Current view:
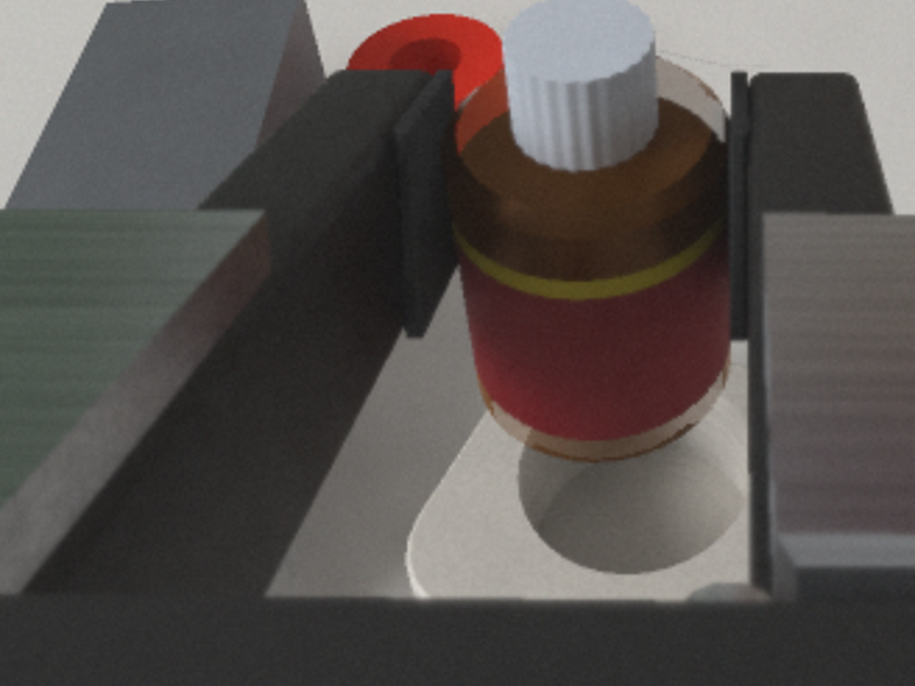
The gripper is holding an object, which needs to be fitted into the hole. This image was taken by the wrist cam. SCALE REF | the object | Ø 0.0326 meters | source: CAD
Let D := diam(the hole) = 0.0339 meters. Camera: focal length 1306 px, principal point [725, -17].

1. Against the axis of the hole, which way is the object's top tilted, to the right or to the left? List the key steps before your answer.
Lower end at [605, 363]
50 mm back along its center line: [580, 56]
If it were straight, that would be at [567, 61]
The difference has a component of 13.7 px to the right
At about 9.33 px/mm, that's 13.7 / 9.33 = 1.5 mm
Its top leans asin(1.5 / 50) = 2° that way, so its lower end points to the left
=> right
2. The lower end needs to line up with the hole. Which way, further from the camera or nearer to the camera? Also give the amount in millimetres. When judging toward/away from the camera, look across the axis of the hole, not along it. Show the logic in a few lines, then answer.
Lower end at [605, 363], hole at [636, 463]
Gap along the axis ≈ 26.5 mm
Pushed straight in, it lands at [621, 485]
Its miss has a component of 19.8 px nearer to the camera
Scale that way ≈ 6.13 px/mm
Offset = 19.8 / 6.13 = 3.2 mm
=> further, 3.2 mm
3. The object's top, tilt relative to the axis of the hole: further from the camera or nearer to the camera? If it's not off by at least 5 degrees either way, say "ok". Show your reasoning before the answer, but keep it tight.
Lower end at [605, 363]
50 mm back along its center line: [580, 56]
If it were straight, that would be at [567, 61]
The difference has a component of 3.5 px further from the camera
At about 5.67 px/mm, that's 3.5 / 5.67 = 0.6 mm
Its top leans asin(0.6 / 50) = 1° that way, so its lower end points nearer to the camera
=> ok
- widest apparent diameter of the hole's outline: 238 px
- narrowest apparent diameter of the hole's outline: 204 px
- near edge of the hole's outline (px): [650, 572]
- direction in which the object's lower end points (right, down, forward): [0.00, 0.83, 0.56]
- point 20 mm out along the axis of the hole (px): [625, 373]
